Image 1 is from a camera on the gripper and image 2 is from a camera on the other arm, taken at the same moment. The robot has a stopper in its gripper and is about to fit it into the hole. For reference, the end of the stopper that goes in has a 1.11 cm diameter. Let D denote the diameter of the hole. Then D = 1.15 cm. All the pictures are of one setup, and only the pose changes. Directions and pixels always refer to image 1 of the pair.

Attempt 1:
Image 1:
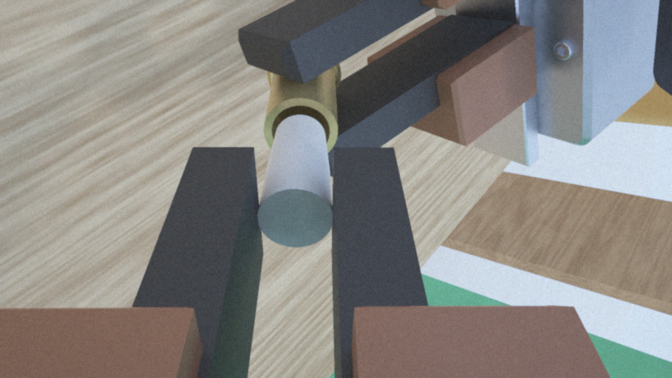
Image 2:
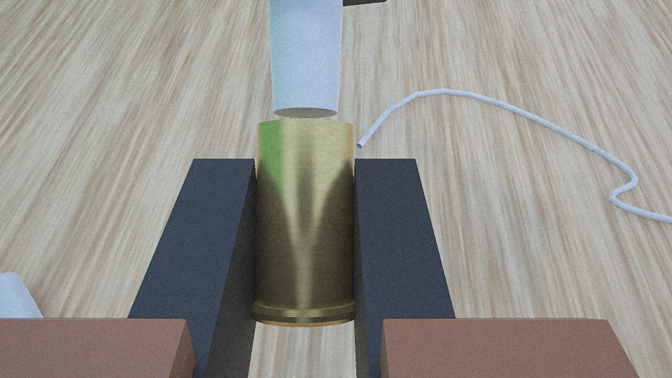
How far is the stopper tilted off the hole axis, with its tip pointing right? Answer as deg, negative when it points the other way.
0.0
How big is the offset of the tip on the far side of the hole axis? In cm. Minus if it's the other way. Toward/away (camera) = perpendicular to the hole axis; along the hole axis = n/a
0.00
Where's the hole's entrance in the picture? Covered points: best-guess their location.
(300, 131)
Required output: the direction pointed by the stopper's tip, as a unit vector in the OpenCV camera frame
[-0.02, -0.59, 0.81]

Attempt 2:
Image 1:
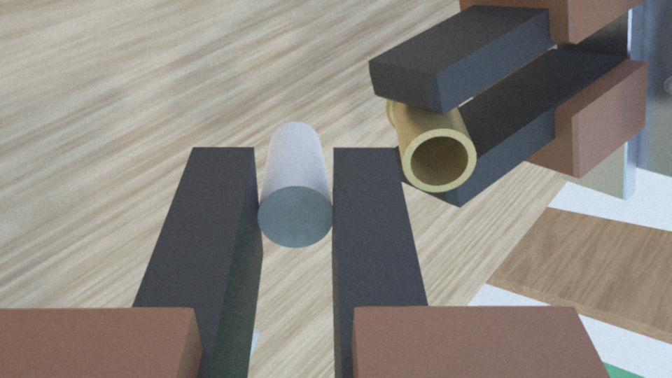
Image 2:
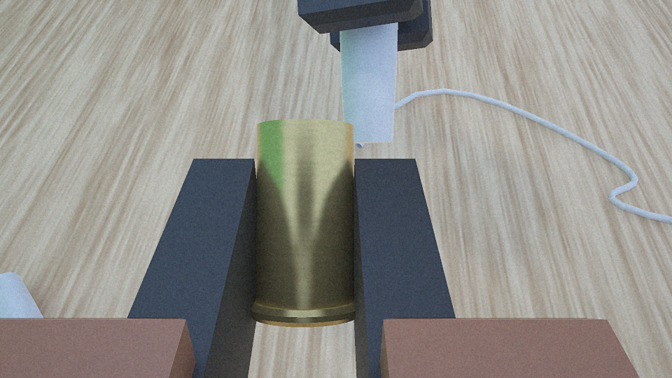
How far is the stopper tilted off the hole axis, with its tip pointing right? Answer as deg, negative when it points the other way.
-5.1
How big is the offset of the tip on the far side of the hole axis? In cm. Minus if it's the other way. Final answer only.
-0.68
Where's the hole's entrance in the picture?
(439, 161)
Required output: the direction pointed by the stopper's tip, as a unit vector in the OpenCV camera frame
[-0.06, -0.52, 0.85]
